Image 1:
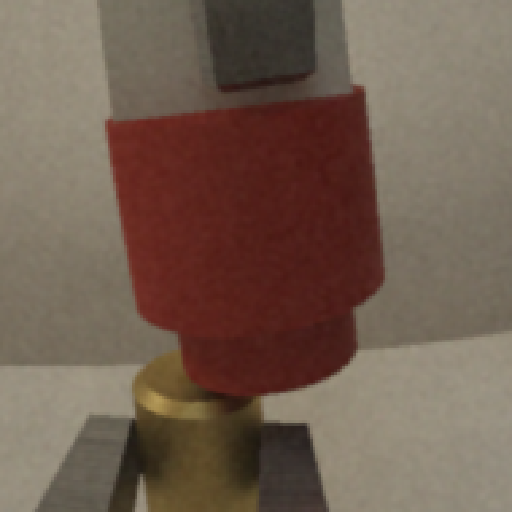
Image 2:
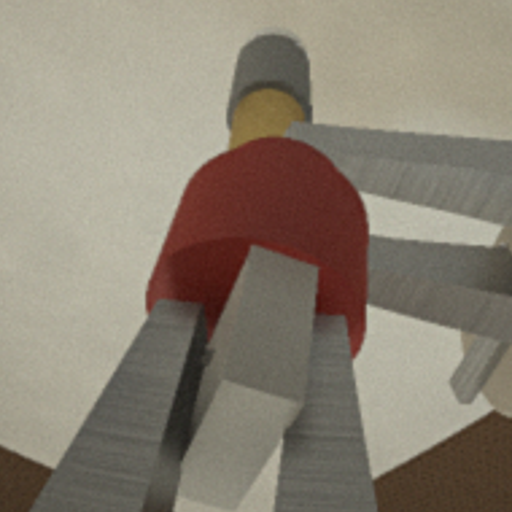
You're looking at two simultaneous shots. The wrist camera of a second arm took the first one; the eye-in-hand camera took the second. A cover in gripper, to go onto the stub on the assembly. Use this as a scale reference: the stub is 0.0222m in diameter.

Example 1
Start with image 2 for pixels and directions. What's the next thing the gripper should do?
Tilt the cover's tail end 6° right and 6° closer to the camera, pivoting on its leading end. Move the cover 3.8 mm left and 11.9 mm farther from the camera. Then slide it straight on.
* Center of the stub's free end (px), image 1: (196, 373)
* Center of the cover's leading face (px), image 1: (270, 354)
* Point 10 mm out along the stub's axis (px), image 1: (193, 321)
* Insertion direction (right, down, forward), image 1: [0.00, 0.99, 0.15]
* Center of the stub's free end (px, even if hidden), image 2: (262, 223)
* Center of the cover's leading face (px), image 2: (280, 190)
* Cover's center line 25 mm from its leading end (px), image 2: (265, 261)
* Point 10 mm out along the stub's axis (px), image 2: (261, 247)
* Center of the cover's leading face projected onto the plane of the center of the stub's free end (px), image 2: (280, 181)
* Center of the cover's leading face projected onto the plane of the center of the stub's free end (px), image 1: (270, 375)
